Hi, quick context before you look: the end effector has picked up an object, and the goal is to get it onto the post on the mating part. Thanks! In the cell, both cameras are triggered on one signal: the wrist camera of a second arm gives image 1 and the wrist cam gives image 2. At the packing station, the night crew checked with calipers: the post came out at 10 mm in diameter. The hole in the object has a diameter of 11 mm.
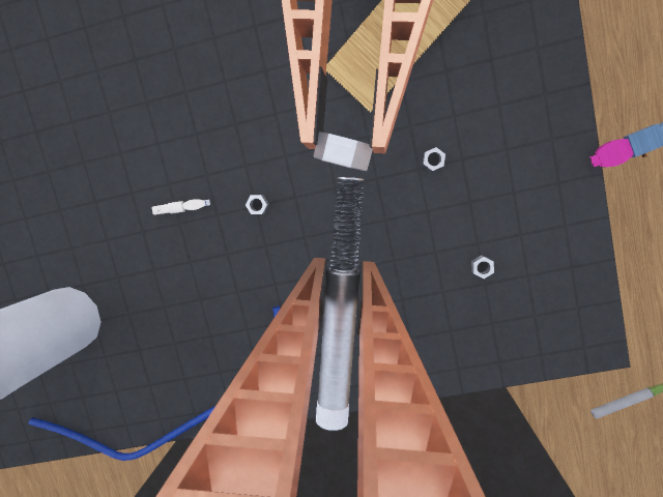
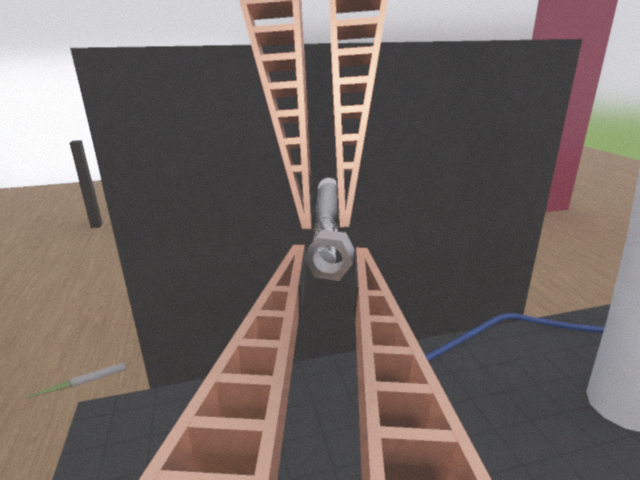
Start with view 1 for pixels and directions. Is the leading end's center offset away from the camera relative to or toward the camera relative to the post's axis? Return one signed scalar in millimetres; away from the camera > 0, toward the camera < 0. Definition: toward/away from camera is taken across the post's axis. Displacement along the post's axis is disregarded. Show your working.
View 1: leading end at [339, 164], post at [350, 177]
View 2: leading end at [332, 250], post at [323, 260]
Let g be the gap along the axis, d the offset away from view 1's camera, and s the offset to the right in view 1
s ≈ -4.0 mm
In view 1 it looks 4.1 mm out along the axis: 1.0 g - 0.01 d = 4.1
In view 2 it looks -4.1 mm out along the axis: 0.47 g + 0.87 d + 0.12 s = -4.1
Solving: g = 4.0 mm, d = -6.3 mm
Final answer: -6.3
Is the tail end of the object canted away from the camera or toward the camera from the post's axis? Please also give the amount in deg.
toward, 4 degrees
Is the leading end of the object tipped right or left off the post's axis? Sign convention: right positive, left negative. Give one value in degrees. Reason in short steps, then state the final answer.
Leading end at [339, 164]
10 mm back along its center line: [347, 133]
If it were straight, that would be at [342, 133]
The difference has a component of 5.4 px right
At about 3.07 px/mm, that's 5.4 / 3.07 = 1.8 mm
Its tail end leans asin(1.8 / 10) = 10° that way, so its leading end points left
Final answer: -10
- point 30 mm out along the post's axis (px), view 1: [357, 87]
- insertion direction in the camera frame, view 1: [-0.07, 0.99, 0.15]
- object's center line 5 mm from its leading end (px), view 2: [329, 255]
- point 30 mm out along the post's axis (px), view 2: [320, 303]
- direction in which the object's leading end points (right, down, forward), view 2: [0.22, -0.36, 0.90]
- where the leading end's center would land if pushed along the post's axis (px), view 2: [332, 245]
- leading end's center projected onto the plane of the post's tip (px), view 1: [338, 176]
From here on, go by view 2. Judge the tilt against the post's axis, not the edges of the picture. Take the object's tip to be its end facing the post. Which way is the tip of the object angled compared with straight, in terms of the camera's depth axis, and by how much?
Away from the camera, 3°
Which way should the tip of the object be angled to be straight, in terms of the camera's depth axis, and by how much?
Toward the camera, 3°
